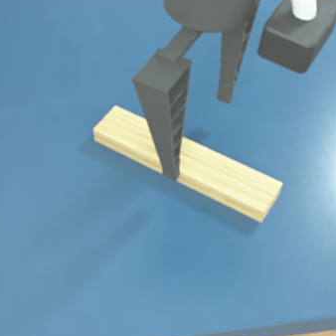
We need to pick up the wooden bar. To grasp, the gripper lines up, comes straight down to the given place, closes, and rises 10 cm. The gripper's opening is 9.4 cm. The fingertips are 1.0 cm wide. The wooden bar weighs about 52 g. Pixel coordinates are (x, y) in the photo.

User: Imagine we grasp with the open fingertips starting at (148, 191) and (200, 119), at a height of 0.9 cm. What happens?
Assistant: It's held firmly, and lifts cleanly.
